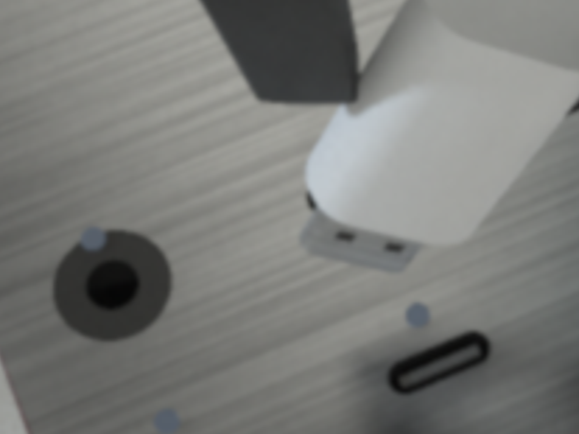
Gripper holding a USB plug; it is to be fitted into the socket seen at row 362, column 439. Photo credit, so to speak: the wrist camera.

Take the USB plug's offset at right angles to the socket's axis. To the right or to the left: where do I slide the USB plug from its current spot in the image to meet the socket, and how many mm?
To the right, 4 mm
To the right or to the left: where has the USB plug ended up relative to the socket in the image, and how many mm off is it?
To the left, 4 mm
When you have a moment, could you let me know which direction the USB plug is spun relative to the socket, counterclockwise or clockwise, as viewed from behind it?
Clockwise
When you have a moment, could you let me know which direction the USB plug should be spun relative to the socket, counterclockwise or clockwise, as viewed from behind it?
Counterclockwise
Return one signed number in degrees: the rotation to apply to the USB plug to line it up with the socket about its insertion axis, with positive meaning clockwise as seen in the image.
-24
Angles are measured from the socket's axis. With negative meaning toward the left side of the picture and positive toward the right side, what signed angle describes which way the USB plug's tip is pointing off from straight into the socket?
-29°
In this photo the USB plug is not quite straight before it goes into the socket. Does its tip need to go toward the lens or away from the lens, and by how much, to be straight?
Away from the lens, 6°
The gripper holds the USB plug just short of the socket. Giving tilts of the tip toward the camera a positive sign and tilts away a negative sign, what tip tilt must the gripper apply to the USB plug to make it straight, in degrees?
-6°
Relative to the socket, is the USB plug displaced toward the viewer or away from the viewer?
Away from the viewer
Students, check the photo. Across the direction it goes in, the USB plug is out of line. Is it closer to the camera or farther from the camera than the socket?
Farther
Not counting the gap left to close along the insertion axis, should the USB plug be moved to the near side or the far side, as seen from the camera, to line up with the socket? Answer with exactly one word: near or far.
near
